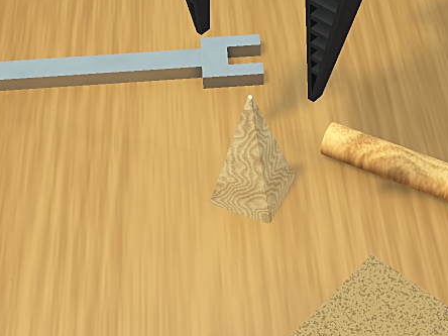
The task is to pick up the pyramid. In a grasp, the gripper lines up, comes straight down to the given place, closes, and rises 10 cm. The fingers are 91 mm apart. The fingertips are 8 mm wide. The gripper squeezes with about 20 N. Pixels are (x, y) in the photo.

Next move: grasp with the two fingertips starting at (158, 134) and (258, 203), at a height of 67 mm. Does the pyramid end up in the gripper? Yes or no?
No
